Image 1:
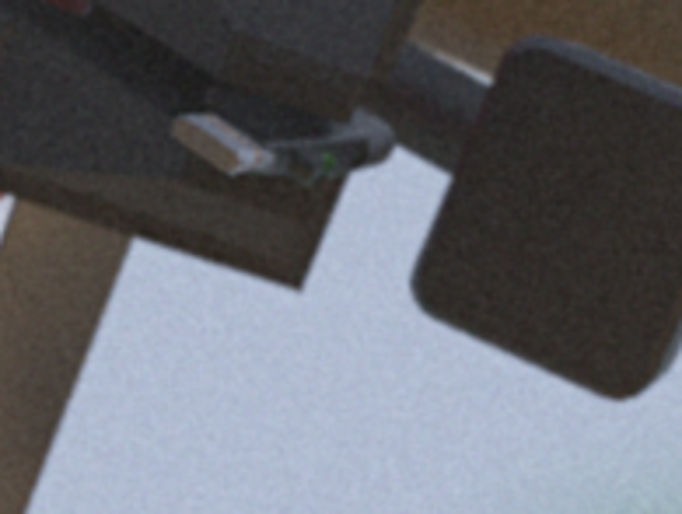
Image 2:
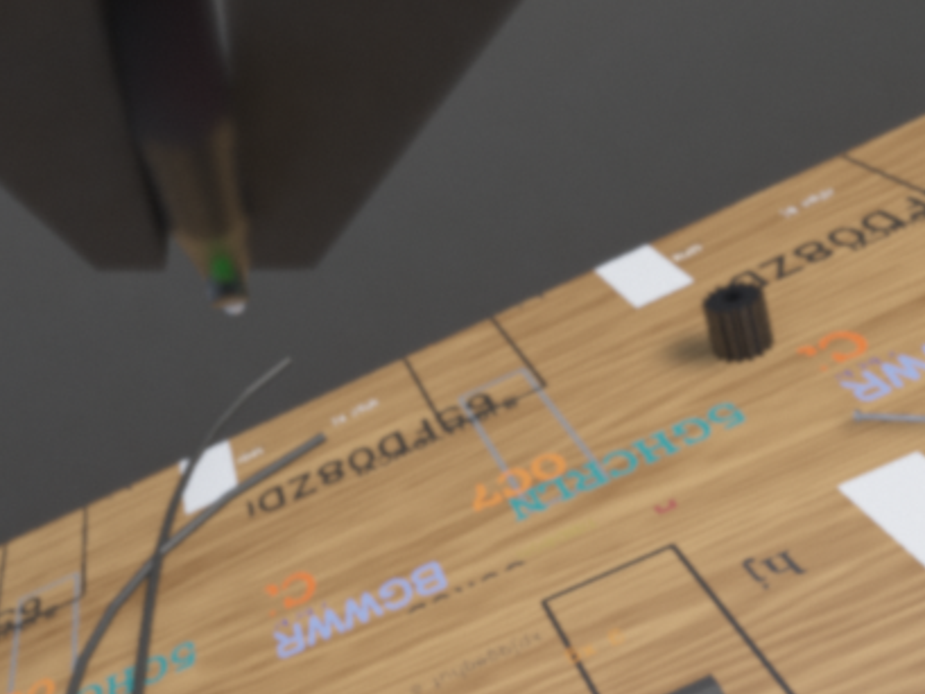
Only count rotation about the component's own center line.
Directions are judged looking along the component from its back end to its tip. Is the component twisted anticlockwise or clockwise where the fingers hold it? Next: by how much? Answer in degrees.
anticlockwise, 9.6 degrees

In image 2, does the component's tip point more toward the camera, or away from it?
away

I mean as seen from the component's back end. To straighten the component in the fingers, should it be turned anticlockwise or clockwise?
clockwise

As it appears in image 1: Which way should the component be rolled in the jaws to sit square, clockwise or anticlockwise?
anticlockwise
